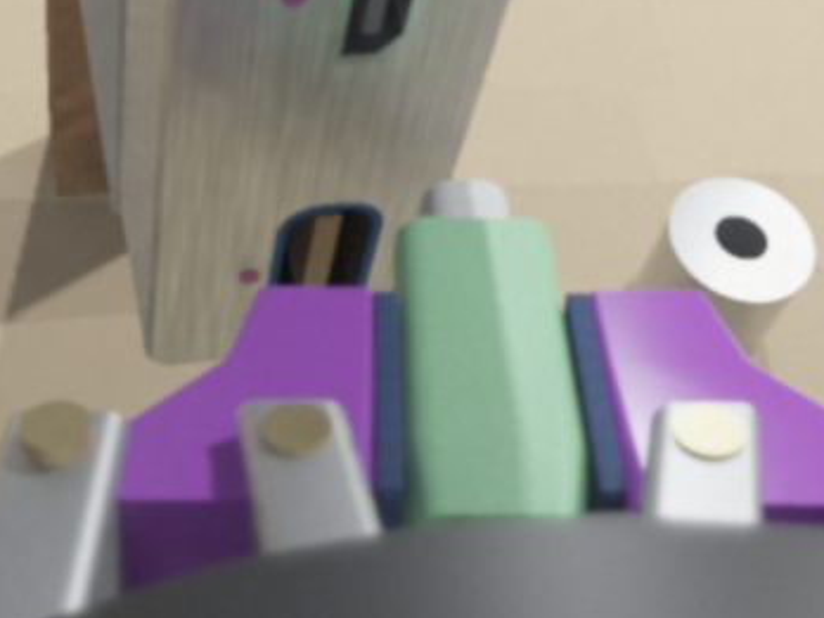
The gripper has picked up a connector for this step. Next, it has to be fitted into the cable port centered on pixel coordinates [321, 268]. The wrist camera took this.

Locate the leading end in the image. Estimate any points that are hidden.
(459, 264)

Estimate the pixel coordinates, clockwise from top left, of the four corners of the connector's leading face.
(421, 177), (509, 178), (495, 345), (414, 344)

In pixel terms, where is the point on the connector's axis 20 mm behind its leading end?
(473, 416)

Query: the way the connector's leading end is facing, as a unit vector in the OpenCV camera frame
[-0.01, -0.60, 0.80]

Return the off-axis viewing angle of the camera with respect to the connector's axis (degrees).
36

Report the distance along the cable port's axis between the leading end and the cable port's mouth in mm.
7.4 mm

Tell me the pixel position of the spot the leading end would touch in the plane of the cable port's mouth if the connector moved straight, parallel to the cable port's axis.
(440, 197)

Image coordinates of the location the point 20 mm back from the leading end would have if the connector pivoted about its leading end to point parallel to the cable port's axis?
(519, 467)

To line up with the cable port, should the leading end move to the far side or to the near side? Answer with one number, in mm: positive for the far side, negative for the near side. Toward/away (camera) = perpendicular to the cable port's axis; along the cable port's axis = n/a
6.5

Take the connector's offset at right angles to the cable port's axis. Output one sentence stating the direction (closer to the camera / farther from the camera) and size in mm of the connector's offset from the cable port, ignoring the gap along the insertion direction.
The connector is 6.5 mm closer to the camera.

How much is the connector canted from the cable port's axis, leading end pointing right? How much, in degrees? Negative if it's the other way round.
8

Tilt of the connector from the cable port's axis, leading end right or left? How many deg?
8° right

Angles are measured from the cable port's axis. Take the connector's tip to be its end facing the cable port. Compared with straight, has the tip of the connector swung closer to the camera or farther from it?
farther

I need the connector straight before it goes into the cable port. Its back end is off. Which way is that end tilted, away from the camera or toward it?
Toward the camera.

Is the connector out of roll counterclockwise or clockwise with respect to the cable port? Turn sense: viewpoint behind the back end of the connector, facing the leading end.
counterclockwise

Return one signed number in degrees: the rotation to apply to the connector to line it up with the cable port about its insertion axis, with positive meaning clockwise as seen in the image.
6

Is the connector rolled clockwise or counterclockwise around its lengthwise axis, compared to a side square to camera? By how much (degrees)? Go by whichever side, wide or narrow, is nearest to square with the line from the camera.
7° clockwise
